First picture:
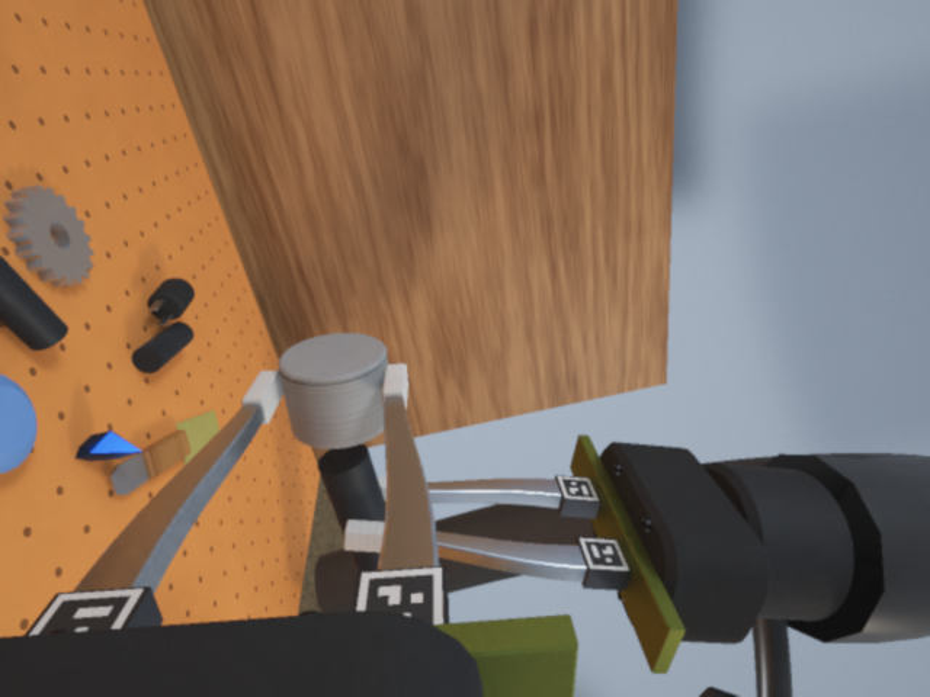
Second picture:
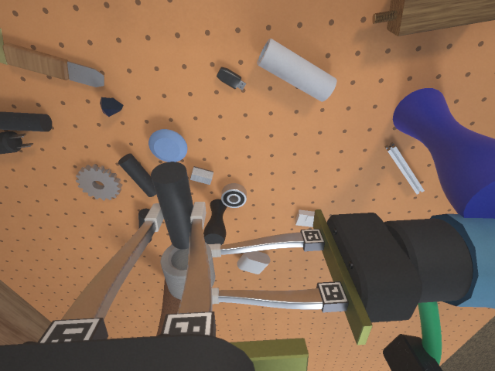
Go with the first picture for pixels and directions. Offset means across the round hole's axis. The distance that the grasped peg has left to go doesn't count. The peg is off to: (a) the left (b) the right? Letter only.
a

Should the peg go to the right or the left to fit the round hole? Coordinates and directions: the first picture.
It should go to the right.

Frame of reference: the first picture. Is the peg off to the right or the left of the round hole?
It's off to the left.

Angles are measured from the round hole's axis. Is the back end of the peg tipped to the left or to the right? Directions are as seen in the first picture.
right

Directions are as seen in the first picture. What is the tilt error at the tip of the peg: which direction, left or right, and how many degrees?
Left, 8.6°

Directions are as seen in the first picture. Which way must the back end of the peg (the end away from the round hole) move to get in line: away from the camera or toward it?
Away from the camera

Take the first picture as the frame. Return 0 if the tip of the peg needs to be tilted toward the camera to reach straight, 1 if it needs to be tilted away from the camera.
0
